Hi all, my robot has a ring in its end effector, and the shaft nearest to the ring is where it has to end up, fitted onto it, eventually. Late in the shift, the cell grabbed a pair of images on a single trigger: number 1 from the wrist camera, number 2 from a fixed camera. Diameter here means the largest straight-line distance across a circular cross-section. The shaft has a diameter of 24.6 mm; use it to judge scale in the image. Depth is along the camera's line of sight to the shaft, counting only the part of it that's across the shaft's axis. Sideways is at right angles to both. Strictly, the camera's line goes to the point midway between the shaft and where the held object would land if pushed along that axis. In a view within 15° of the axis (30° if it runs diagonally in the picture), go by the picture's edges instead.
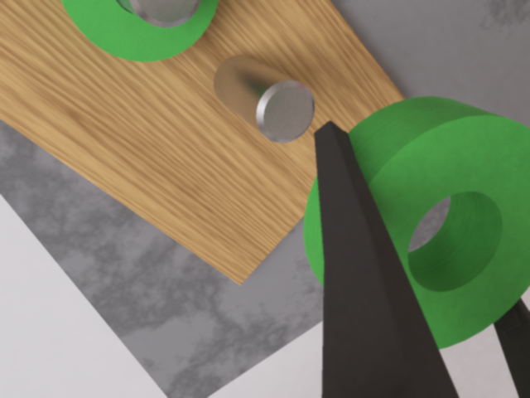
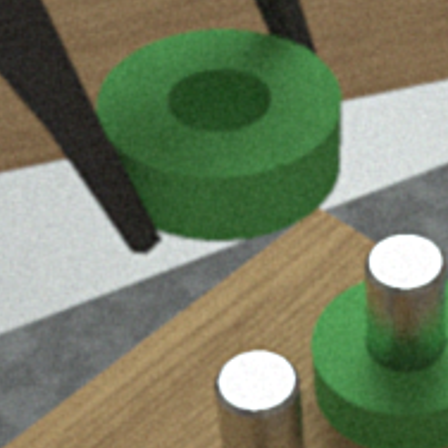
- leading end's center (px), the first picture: [408, 210]
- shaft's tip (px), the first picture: [288, 113]
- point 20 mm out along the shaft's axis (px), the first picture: [312, 129]
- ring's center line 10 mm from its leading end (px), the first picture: [431, 225]
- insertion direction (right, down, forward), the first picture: [-0.39, -0.40, 0.83]
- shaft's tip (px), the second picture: [256, 380]
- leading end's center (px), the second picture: [222, 164]
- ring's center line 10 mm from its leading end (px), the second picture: [220, 132]
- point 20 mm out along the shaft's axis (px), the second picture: [251, 332]
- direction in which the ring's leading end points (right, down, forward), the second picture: [0.00, 0.68, 0.73]
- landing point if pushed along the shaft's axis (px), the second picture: [245, 374]
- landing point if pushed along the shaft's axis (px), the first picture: [282, 122]
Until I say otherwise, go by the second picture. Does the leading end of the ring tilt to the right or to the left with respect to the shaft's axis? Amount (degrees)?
3 degrees left
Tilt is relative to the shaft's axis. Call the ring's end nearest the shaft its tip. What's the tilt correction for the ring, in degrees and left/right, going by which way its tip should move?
3° right
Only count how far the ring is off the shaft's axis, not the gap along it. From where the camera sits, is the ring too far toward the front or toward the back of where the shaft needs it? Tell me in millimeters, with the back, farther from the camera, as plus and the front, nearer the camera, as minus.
+3 mm
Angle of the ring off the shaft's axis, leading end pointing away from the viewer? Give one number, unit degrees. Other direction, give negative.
-4
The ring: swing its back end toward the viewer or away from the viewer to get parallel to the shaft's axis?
toward
